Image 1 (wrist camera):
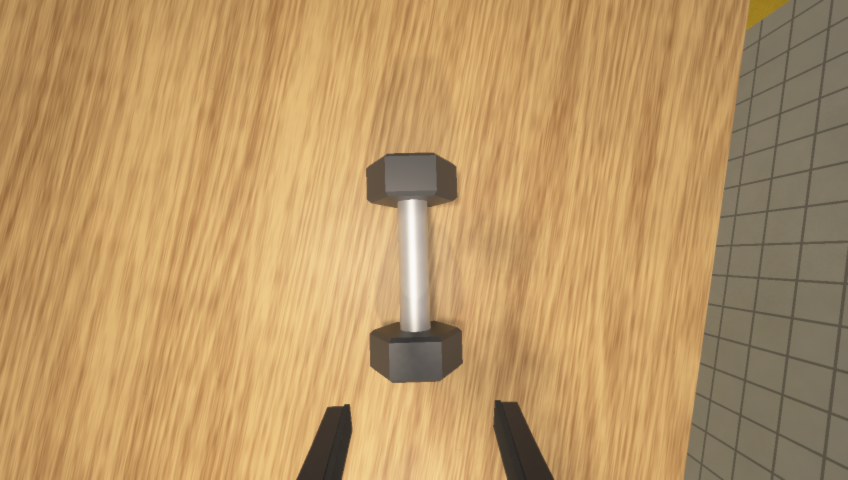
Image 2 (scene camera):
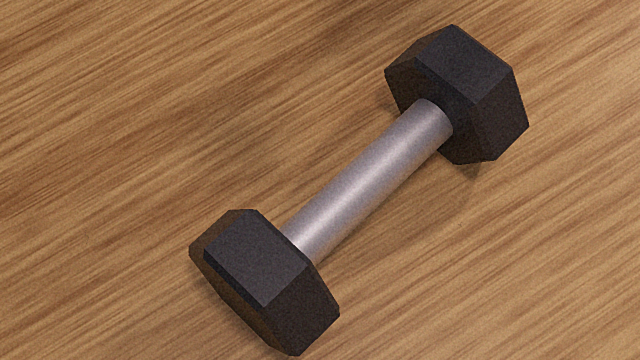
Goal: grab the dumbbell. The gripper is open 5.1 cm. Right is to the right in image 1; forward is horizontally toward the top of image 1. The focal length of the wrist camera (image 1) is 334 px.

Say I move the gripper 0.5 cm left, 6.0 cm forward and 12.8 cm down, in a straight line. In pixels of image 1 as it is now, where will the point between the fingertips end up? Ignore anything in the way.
(414, 251)

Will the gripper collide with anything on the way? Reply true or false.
false

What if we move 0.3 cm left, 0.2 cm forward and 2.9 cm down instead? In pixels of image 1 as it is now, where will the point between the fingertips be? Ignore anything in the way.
(415, 378)

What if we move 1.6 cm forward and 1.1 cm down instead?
(422, 360)

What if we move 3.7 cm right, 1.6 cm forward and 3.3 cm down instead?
(502, 344)

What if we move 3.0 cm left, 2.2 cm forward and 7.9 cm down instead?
(371, 315)

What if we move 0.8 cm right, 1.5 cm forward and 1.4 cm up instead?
(448, 387)

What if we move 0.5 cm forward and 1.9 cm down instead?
(422, 380)

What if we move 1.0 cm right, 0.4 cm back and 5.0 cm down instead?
(441, 376)

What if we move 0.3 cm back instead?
(422, 423)
